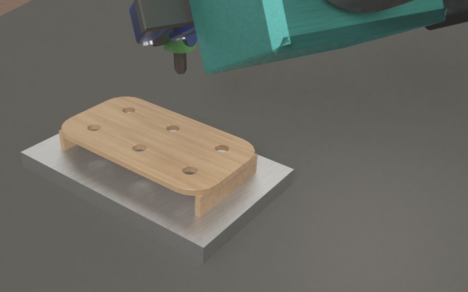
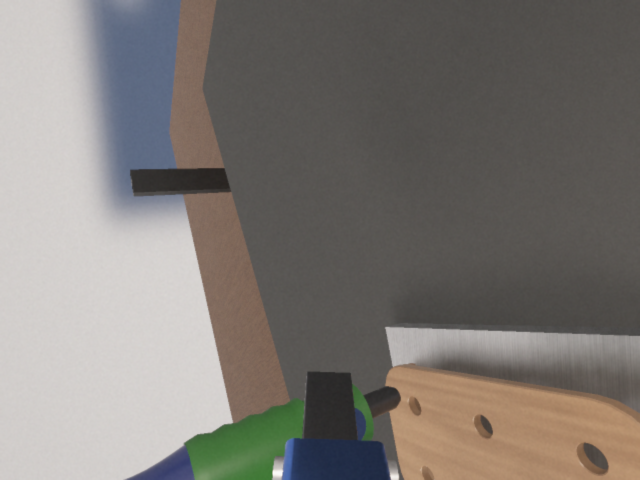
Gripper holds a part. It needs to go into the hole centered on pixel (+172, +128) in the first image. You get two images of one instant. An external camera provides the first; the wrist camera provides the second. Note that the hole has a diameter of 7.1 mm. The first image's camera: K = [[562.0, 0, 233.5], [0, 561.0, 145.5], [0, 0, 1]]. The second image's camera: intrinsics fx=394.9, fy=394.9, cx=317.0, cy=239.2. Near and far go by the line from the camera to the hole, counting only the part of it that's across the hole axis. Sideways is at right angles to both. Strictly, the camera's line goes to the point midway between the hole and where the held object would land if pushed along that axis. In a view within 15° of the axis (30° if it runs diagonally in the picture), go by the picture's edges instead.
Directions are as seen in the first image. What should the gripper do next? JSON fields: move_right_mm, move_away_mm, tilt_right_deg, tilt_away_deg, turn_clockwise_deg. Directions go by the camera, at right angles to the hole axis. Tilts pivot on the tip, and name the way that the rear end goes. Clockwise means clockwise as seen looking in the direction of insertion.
{"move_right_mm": -4.3, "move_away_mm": -16.5, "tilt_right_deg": 2, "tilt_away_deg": 2, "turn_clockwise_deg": 0}
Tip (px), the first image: (180, 72)
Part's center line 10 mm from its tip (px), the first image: (180, 55)
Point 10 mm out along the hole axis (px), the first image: (172, 111)
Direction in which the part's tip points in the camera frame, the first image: [-0.02, 0.84, 0.55]
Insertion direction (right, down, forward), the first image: [-0.05, 0.85, 0.52]
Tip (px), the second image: (395, 394)
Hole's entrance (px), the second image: (482, 426)
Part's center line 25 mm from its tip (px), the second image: (324, 425)
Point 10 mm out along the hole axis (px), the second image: (459, 437)
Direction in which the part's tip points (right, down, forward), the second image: [0.87, -0.15, 0.47]
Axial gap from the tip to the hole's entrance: 25 mm
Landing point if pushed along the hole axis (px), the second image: (454, 373)
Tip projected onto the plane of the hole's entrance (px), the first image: (180, 113)
